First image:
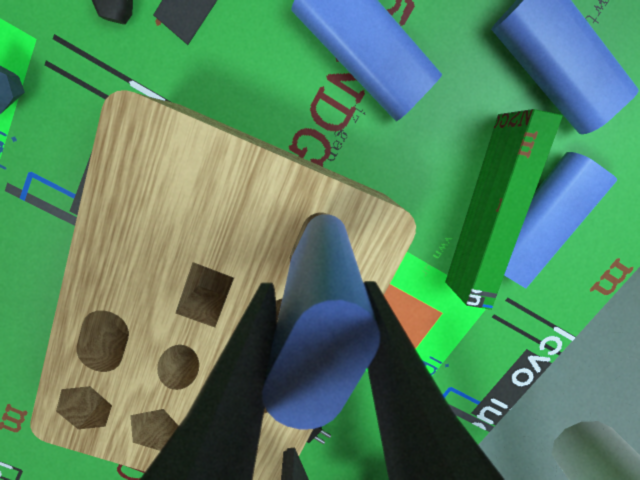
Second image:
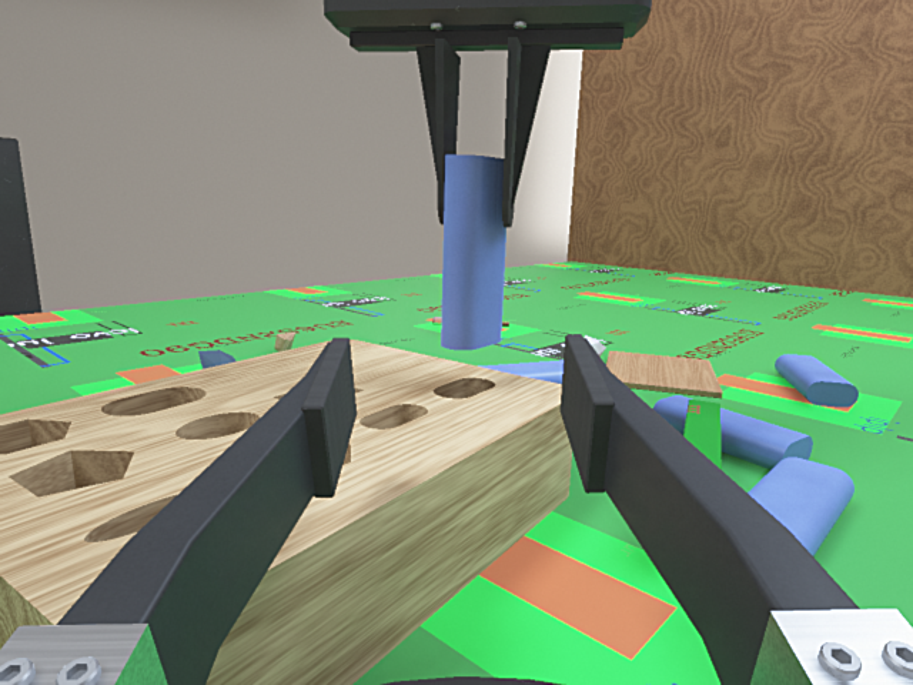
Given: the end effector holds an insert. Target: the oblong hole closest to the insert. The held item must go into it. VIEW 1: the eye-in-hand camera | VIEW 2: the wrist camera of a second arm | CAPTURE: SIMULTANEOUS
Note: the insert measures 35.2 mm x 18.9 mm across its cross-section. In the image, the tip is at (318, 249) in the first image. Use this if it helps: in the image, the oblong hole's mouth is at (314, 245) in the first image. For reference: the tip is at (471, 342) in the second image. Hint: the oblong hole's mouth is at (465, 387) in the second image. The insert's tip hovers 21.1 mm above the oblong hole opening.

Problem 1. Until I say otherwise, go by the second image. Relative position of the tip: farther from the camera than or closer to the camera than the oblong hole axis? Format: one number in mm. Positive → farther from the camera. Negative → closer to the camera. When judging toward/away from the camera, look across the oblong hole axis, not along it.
4.3
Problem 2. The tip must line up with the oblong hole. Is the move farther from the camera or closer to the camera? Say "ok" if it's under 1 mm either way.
closer
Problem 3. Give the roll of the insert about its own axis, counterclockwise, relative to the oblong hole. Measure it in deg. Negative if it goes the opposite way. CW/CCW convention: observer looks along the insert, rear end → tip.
-2.6
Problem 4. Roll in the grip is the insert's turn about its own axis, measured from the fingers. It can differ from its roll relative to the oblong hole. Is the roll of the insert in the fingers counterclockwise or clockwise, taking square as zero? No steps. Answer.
clockwise
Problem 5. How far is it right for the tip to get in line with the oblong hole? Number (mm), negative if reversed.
-2.4
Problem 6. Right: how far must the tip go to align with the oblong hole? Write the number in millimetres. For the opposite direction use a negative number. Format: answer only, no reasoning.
-2.4
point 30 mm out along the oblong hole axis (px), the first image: (314, 266)
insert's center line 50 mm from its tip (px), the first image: (318, 298)
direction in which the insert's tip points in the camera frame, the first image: [-0.01, -0.29, 0.96]
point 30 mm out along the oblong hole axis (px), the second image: (467, 326)
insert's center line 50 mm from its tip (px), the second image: (475, 236)
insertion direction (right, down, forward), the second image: [-0.03, 0.97, 0.24]
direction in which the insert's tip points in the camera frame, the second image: [-0.03, 0.97, 0.24]
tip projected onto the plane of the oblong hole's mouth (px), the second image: (470, 385)
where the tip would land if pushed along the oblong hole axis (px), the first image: (317, 237)
